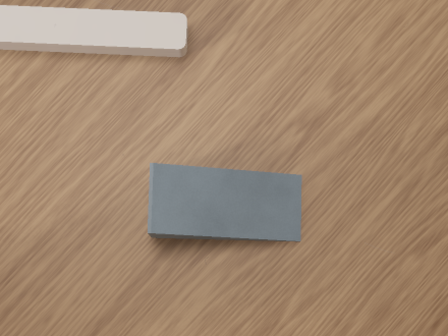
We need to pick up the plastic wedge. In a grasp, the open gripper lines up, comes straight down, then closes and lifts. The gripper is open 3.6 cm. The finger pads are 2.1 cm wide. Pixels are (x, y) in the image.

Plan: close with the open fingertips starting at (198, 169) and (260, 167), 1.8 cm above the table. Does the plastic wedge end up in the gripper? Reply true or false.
false
